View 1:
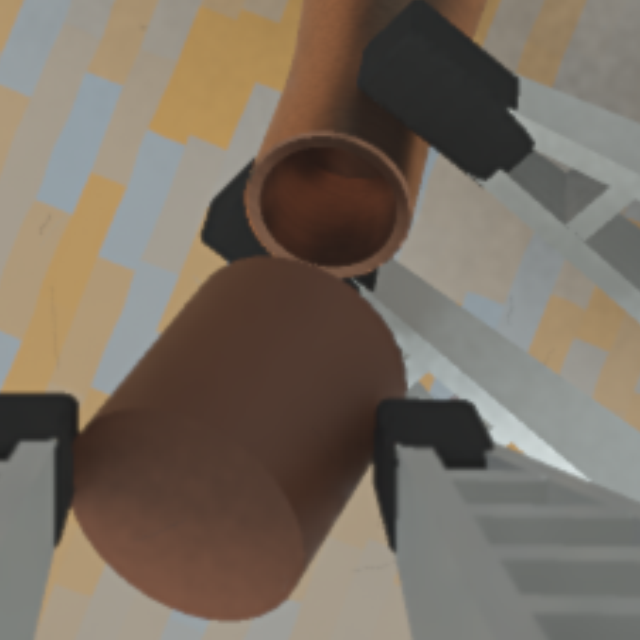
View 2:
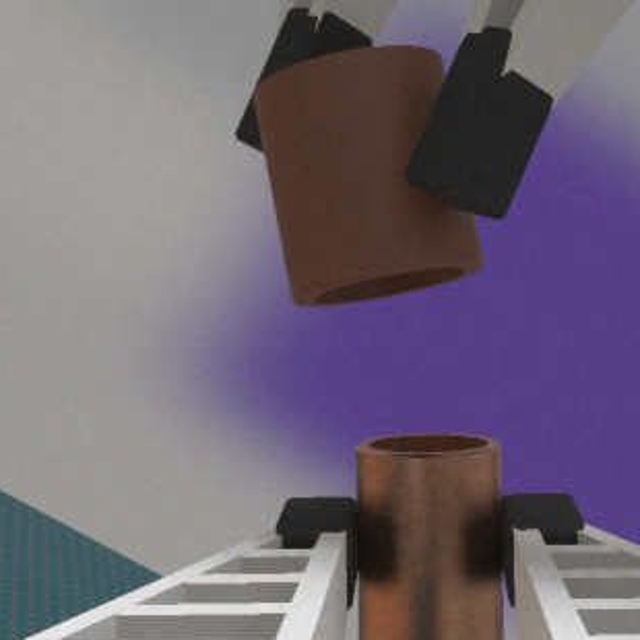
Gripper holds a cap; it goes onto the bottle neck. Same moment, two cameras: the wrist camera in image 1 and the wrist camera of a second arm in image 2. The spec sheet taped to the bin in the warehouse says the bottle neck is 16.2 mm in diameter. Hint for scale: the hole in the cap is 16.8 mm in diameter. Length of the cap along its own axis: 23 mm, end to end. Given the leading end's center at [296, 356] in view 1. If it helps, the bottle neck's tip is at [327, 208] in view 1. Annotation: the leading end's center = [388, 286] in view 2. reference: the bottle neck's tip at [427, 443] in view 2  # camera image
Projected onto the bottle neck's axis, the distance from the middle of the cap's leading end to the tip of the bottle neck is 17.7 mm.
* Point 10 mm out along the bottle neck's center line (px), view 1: [310, 262]
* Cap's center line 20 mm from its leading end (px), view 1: [198, 493]
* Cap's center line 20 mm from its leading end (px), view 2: [353, 107]
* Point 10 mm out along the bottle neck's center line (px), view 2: [426, 353]
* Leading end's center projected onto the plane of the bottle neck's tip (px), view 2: [392, 448]
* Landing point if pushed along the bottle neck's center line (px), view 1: [327, 253]

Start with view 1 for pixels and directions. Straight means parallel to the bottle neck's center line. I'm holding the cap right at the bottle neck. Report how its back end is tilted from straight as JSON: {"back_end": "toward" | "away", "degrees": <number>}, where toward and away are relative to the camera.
{"back_end": "away", "degrees": 5}

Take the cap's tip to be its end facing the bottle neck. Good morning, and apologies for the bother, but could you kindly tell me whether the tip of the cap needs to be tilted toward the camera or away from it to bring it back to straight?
Away

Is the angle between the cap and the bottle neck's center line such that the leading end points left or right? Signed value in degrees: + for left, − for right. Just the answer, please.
-12

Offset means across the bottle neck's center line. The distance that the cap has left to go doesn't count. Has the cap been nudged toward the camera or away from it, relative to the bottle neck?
Away from it

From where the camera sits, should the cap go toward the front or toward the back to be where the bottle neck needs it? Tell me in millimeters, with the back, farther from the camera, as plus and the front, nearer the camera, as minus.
-4.9 mm

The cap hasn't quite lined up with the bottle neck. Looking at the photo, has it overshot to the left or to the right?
It has overshot to the right.
